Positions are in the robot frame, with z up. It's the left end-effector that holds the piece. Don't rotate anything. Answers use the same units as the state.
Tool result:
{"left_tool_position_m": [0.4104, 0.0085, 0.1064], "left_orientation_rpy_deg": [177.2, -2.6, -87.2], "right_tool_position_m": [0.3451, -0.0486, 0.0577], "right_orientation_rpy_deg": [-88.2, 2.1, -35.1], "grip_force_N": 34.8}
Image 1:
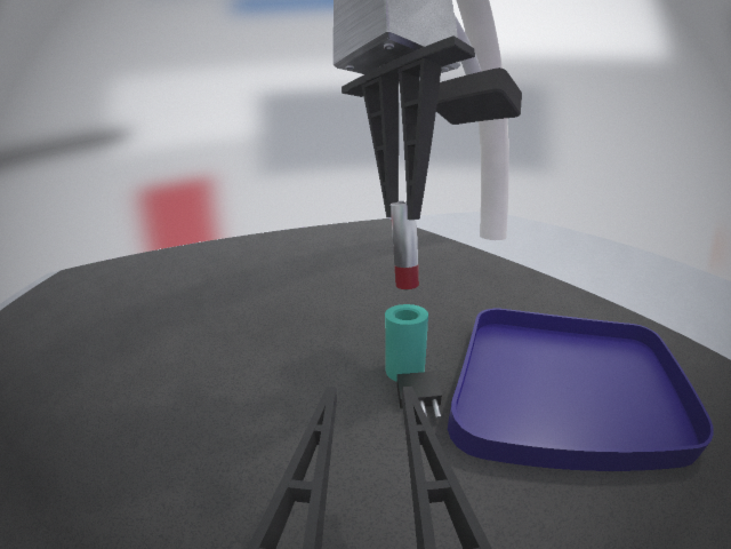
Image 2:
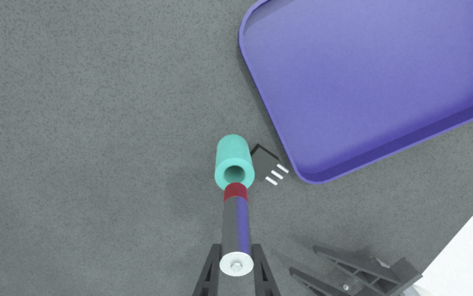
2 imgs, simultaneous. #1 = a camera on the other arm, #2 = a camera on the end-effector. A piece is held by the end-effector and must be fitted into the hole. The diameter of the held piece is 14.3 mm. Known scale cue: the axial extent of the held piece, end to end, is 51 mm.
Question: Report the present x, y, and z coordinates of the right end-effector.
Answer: [0.3451, -0.0486, 0.0577]
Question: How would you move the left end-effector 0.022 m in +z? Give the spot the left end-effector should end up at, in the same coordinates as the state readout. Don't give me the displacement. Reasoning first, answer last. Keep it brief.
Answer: Now at [0.4104, 0.0085, 0.1064]
Move by [0.0000, 0.0000, 0.0220]
x: 0.4104 + 0.0000 = 0.4104
y: 0.0085 + 0.0000 = 0.0085
z: 0.1064 + 0.0220 = 0.1284
Answer: [0.4104, 0.0085, 0.1284]
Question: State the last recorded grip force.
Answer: 34.8 N
